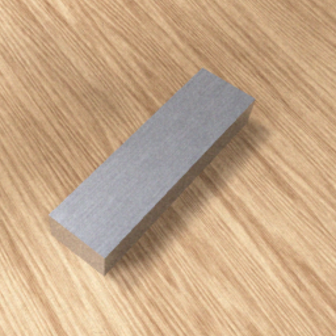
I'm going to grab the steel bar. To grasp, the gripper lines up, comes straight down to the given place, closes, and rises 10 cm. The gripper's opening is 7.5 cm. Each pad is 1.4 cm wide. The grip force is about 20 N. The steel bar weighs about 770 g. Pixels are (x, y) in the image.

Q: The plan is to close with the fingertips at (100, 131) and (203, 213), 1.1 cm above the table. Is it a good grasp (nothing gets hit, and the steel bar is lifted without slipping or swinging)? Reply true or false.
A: true
